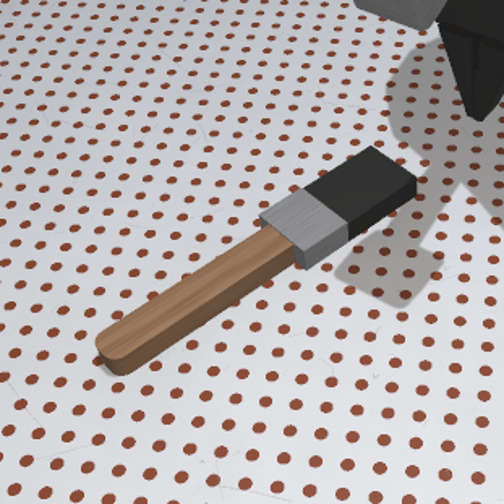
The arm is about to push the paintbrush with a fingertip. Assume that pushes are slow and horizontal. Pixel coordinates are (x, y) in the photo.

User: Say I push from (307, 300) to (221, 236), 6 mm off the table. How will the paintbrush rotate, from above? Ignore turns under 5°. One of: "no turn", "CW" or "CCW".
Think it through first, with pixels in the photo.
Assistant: In the photo, it goes mostly left.
The center of mass is at (279, 244).
The push's line passes below the center of mass.
Pushing left, below the center of mass, turns it clockwise.
Answer: CW
